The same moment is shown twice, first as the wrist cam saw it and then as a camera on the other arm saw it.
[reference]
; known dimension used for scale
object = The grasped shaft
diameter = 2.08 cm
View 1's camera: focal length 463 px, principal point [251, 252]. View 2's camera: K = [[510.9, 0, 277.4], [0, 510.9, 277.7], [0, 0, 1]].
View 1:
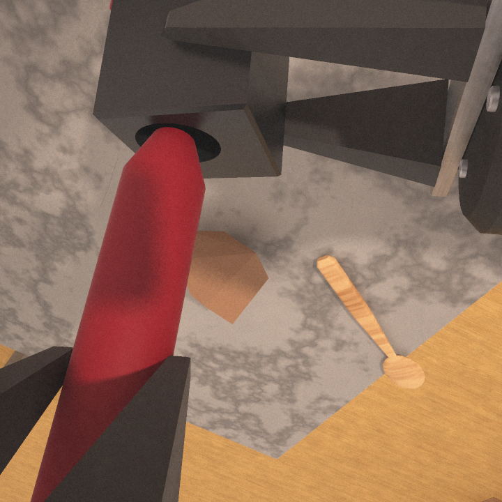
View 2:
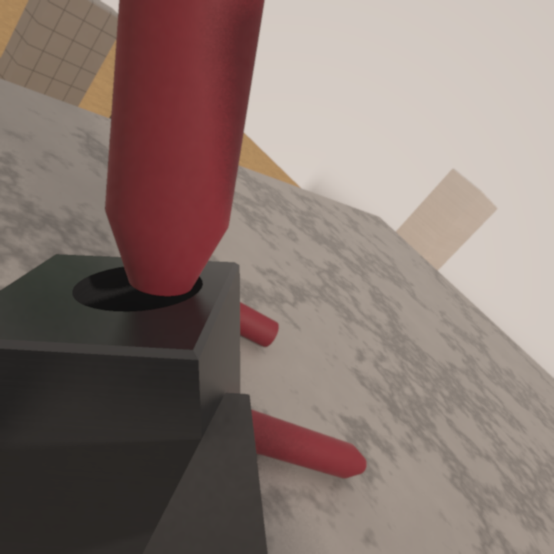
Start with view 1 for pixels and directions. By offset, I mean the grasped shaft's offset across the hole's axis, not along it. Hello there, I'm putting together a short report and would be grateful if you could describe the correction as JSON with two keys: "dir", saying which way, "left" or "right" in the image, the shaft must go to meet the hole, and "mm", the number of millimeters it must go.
{"dir": "right", "mm": 1}
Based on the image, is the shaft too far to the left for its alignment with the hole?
Yes
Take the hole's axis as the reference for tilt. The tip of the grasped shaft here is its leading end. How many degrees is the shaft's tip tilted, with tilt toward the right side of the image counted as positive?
5°
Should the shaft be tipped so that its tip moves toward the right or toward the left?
Its tip should move toward the left.
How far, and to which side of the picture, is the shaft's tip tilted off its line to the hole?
5° to the right
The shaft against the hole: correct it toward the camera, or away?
away
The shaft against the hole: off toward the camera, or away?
toward the camera
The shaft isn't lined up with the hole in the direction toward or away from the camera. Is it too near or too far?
Too near
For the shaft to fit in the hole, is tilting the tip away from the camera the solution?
No
